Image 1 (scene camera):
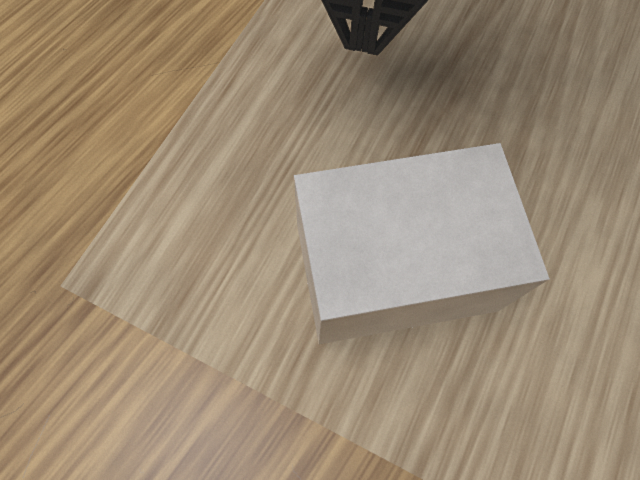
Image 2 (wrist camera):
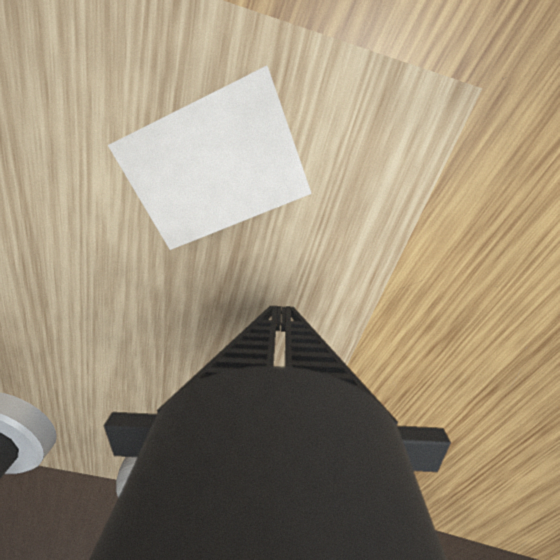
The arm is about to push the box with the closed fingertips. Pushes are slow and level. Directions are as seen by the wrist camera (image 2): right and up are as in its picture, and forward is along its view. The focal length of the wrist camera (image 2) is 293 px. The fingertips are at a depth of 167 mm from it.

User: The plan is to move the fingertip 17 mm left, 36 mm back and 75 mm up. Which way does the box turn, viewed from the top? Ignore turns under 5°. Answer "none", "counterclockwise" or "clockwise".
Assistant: counterclockwise

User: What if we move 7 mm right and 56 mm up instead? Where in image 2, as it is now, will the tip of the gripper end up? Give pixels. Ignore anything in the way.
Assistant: (293, 210)

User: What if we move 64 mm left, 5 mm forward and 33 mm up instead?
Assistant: (172, 252)
